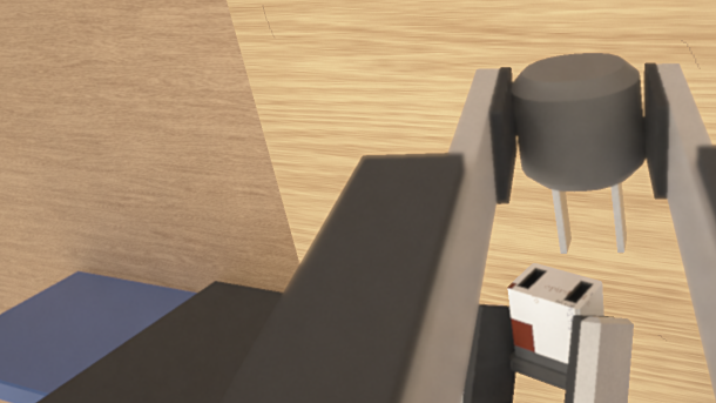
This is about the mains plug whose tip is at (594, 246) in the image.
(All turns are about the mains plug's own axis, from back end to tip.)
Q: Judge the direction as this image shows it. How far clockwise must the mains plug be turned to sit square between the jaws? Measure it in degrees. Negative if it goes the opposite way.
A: -9
